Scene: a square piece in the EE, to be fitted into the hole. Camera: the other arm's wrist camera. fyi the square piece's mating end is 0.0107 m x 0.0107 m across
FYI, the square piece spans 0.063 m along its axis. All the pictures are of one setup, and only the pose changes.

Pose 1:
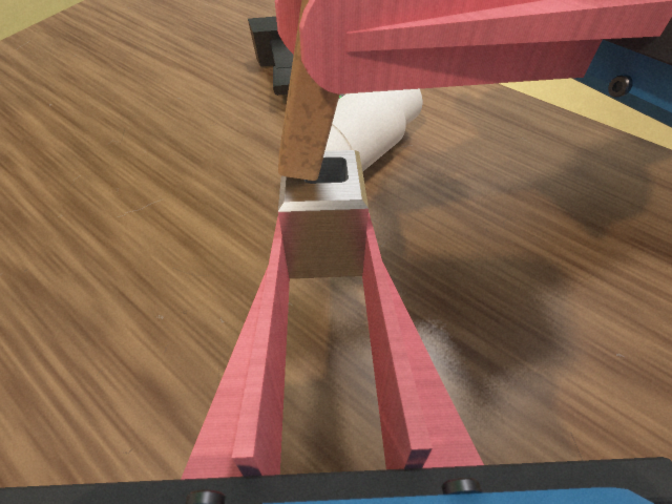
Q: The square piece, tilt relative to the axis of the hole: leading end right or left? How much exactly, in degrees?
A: 14.1° left
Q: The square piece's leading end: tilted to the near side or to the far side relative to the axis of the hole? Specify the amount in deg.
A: 2.9° to the far side
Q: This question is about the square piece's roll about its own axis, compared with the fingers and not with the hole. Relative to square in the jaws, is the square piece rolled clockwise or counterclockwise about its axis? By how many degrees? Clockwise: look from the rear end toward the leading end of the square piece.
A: 15.6° clockwise
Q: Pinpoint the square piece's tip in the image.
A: (298, 165)

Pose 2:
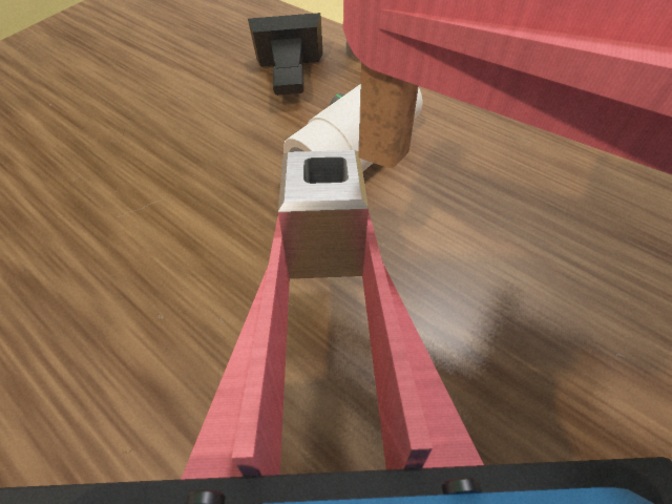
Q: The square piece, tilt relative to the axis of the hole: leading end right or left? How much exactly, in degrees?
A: 1.1° right
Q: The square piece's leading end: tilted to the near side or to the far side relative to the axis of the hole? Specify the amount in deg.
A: 1.4° to the near side
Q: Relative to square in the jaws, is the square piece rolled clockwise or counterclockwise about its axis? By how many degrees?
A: 3.6° clockwise
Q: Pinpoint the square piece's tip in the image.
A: (383, 153)

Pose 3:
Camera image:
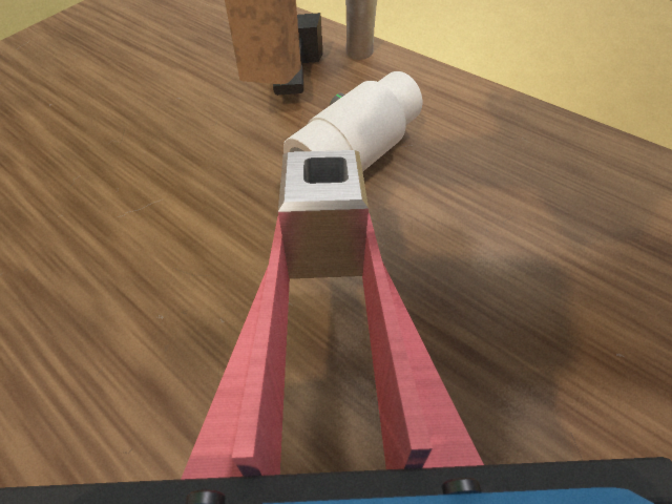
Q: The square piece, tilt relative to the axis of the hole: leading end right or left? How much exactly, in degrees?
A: 0.0°
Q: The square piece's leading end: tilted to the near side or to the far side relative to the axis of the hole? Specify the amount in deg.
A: 3.0° to the near side
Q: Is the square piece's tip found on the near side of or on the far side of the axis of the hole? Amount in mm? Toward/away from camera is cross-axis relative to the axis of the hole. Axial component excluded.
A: 3.1 mm to the near side
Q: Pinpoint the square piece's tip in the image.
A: (271, 73)
